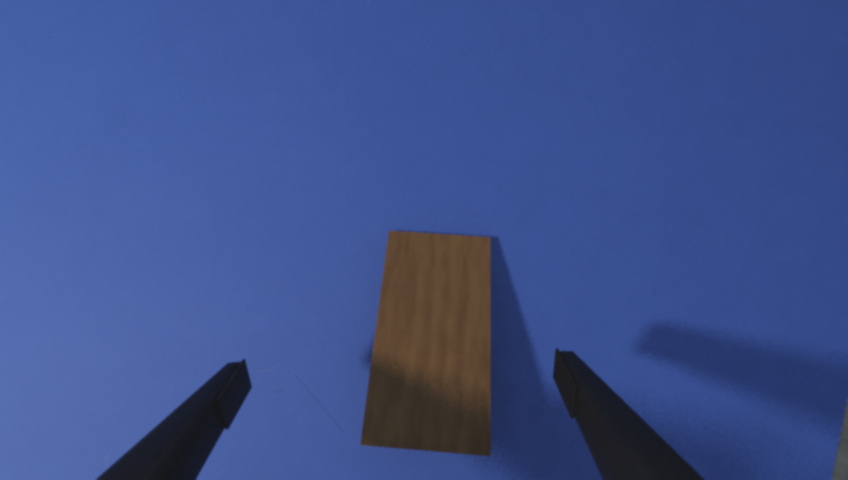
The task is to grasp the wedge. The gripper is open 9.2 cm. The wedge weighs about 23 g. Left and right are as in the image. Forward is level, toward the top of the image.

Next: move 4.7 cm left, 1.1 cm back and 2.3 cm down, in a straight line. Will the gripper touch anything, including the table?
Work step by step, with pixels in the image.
Path of the gripper's tip: (400, 367) to (273, 395)
Height above the table: 3.3 cm to 1.0 cm
After 2.9 cm, a finger hits the wedge at (465, 391).
Answer: Yes

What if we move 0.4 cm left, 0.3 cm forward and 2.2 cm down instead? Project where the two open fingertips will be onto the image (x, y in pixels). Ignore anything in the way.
(265, 359) and (524, 350)

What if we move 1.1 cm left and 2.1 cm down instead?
(245, 367) and (505, 358)
